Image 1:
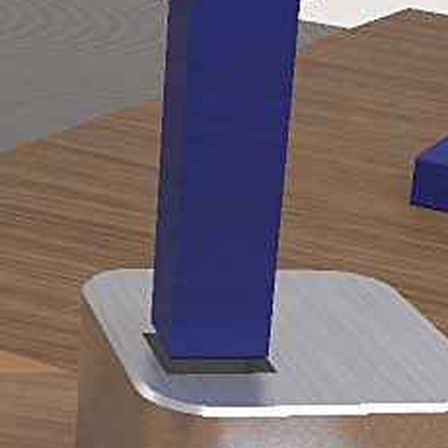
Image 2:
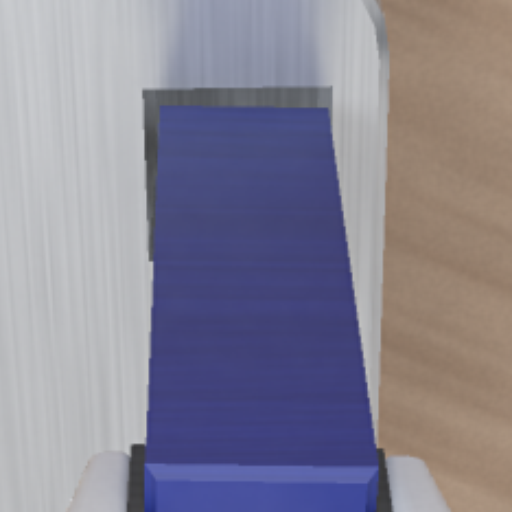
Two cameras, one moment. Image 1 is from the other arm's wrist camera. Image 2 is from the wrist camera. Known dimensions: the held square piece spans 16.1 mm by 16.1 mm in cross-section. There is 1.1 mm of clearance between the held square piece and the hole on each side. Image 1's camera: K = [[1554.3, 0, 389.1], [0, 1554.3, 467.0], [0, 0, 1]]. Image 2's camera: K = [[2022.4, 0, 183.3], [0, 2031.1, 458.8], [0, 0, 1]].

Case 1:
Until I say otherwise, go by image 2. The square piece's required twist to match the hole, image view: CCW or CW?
CCW
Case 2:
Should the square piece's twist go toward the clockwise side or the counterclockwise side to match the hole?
counterclockwise
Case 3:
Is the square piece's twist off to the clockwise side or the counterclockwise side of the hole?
clockwise
